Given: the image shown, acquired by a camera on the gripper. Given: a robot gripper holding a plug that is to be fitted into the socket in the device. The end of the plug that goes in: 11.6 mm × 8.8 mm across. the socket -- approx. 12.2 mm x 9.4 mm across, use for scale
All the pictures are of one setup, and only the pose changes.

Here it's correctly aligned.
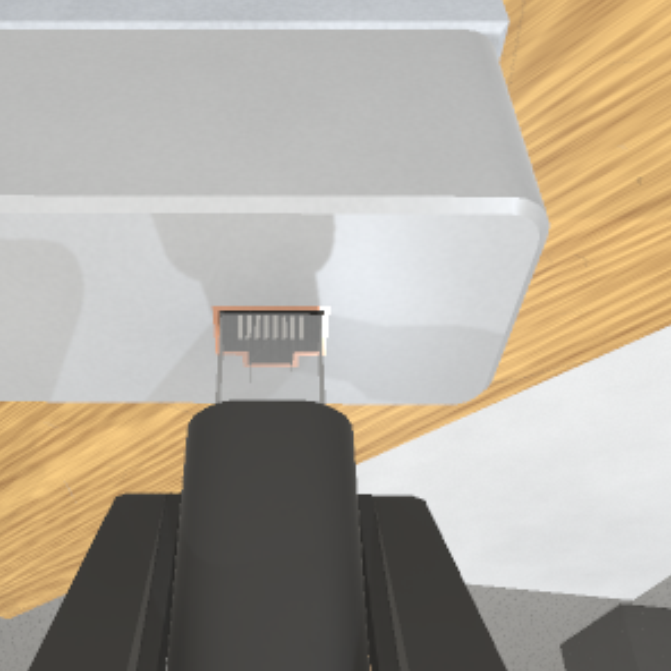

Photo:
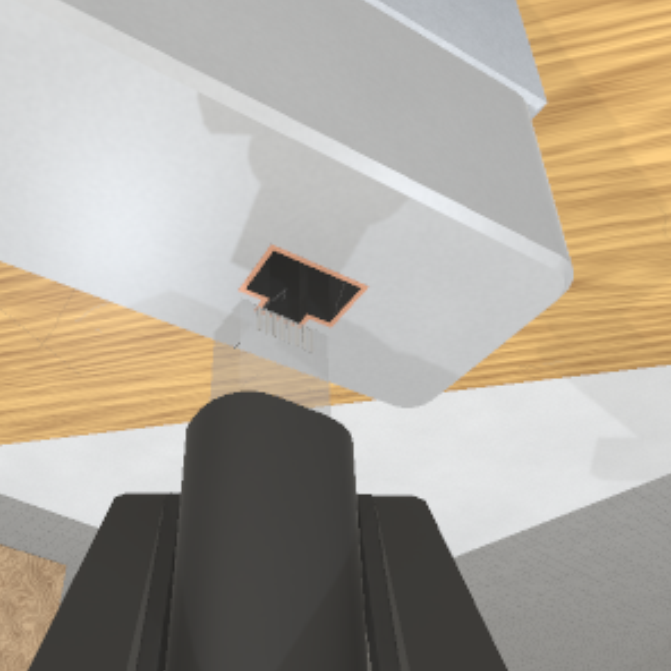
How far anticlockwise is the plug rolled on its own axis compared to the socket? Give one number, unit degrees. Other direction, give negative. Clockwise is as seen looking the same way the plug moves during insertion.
-3

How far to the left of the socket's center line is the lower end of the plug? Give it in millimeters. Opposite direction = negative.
+3.8

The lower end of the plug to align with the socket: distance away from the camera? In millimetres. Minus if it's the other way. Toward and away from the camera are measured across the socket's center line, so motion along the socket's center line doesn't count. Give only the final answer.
-1.4

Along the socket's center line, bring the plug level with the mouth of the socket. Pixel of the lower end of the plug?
(271,296)

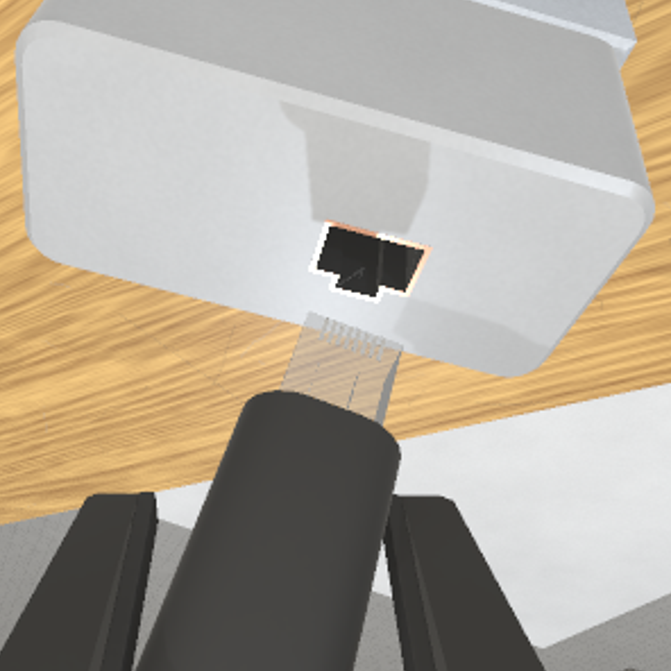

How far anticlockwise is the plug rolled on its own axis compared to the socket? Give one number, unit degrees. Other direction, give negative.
0

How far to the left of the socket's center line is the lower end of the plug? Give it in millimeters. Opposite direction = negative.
+1.4

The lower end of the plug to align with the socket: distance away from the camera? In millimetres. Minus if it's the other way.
-3.2

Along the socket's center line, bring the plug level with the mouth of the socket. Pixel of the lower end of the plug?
(355,278)

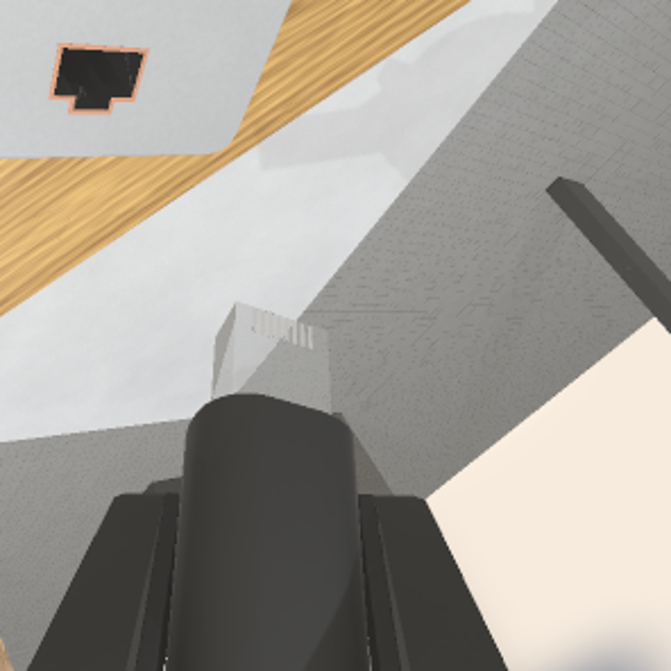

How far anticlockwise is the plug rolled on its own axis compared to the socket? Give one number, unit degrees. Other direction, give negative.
-2

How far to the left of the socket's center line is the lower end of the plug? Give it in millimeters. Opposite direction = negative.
-1.1

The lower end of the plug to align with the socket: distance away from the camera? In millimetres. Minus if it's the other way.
-1.2

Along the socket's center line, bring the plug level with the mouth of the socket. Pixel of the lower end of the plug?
(109,75)

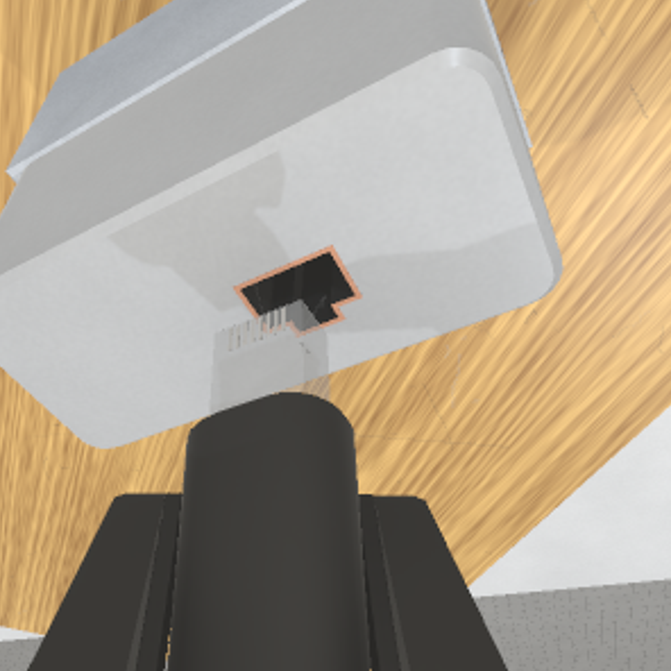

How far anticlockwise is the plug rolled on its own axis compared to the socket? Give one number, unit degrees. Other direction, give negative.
-1

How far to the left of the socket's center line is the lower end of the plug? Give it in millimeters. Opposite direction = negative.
+2.8

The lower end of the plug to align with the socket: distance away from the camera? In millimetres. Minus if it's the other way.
-1.9

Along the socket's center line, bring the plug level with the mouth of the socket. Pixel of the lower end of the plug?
(273,302)

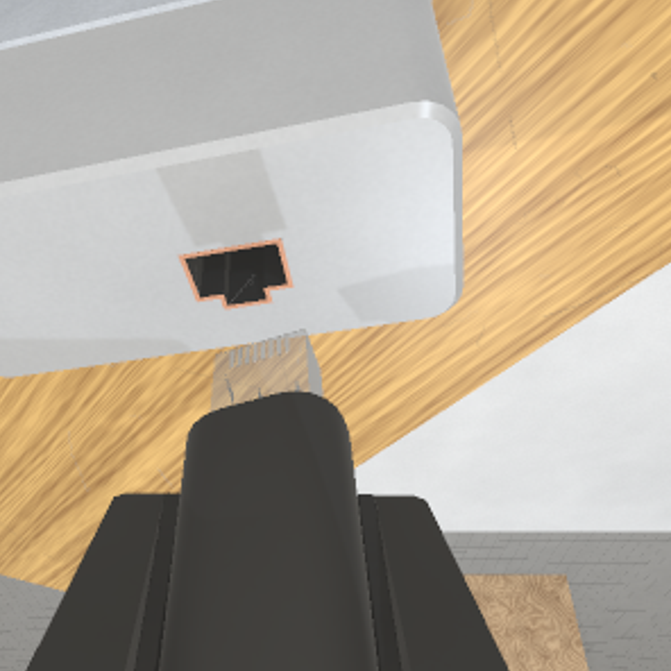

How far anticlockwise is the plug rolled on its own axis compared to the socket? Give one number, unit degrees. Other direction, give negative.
+7

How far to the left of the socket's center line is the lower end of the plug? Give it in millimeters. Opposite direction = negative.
-4.3

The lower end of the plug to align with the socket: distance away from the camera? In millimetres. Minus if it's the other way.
-2.9

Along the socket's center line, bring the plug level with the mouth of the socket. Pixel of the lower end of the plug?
(269,288)

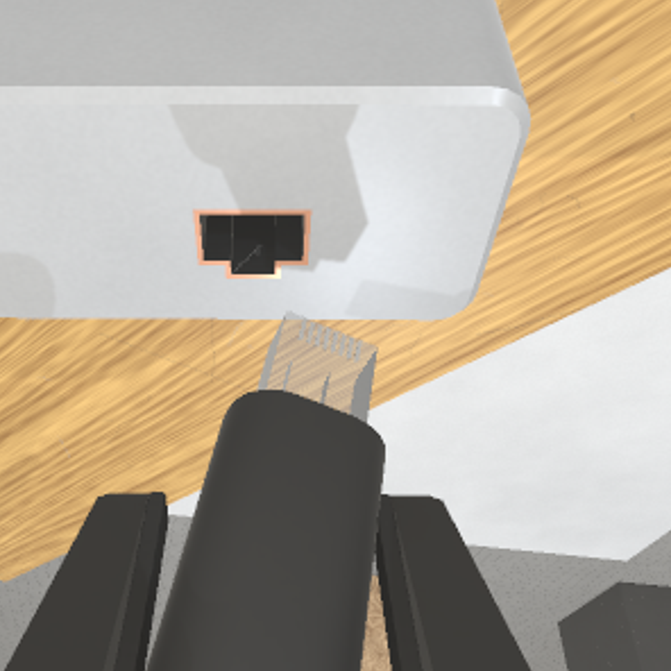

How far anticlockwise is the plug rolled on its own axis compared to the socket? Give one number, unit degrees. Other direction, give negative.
-19

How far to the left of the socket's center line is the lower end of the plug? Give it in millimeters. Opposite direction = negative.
-8.2

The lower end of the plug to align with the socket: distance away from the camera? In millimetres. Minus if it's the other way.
-8.8

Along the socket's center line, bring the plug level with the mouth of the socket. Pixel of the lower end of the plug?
(320,290)

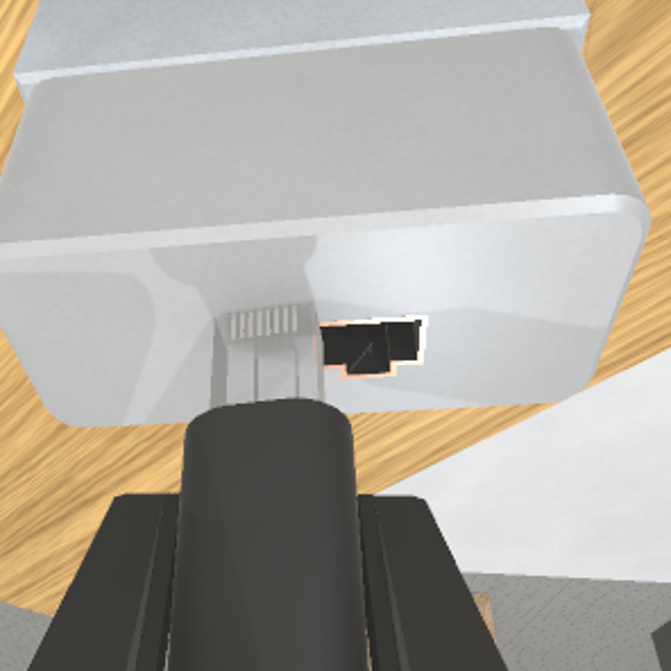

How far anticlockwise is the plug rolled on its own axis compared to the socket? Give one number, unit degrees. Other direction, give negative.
+5

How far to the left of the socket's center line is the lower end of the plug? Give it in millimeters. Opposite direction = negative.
+11.7

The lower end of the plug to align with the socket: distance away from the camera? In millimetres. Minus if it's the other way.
+4.2

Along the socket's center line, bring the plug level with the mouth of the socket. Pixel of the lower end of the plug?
(269,324)
